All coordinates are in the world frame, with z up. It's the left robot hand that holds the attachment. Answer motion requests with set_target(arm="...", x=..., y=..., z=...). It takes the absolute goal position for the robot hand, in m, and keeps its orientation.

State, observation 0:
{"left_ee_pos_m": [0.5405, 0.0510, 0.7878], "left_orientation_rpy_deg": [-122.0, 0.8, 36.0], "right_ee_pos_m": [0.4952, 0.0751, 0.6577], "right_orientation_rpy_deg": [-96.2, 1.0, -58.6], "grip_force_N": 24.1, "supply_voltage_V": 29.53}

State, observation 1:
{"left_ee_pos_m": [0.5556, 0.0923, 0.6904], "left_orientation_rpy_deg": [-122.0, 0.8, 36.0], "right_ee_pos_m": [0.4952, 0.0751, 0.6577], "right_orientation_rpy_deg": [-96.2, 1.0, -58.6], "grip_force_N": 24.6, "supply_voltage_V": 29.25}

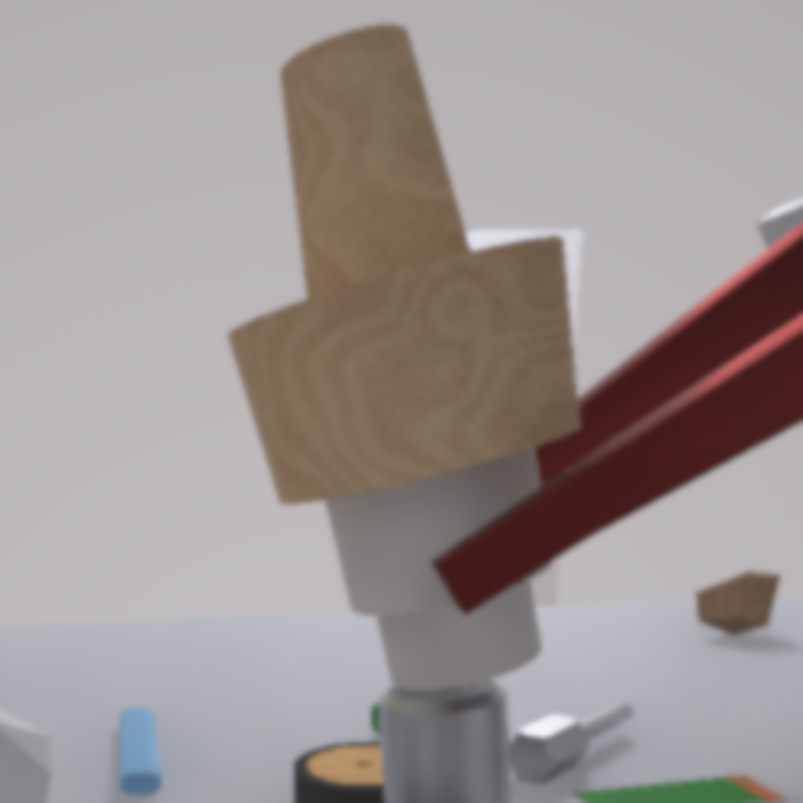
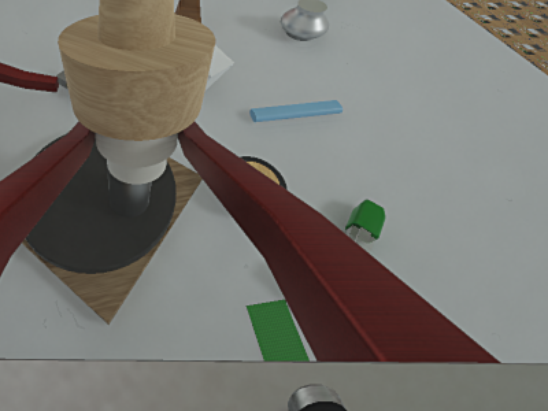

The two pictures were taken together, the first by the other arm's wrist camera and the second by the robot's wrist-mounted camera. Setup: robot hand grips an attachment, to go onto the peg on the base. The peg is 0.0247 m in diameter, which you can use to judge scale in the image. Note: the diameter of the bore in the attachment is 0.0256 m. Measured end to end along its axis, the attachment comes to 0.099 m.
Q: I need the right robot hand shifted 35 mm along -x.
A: set_target(arm="right", x=0.4602, y=0.0751, z=0.6577)
